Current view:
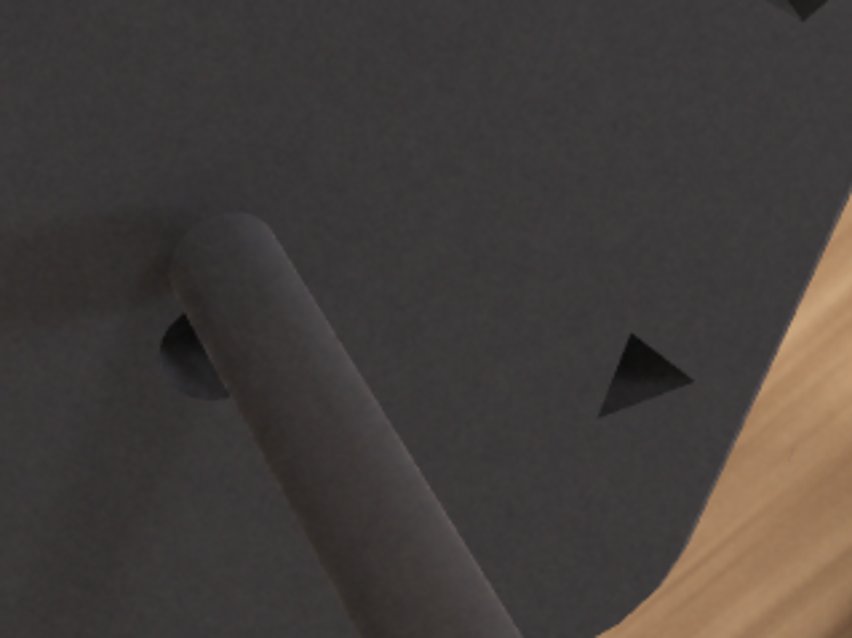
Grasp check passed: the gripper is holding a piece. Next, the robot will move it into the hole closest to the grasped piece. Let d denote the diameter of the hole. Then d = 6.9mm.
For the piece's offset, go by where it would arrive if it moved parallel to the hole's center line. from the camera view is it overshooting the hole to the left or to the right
to the right
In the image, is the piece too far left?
No
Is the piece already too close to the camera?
Yes
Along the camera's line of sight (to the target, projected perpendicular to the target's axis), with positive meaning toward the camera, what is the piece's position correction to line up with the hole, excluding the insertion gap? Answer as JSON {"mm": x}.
{"mm": -7.2}
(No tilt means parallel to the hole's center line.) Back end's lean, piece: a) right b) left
a
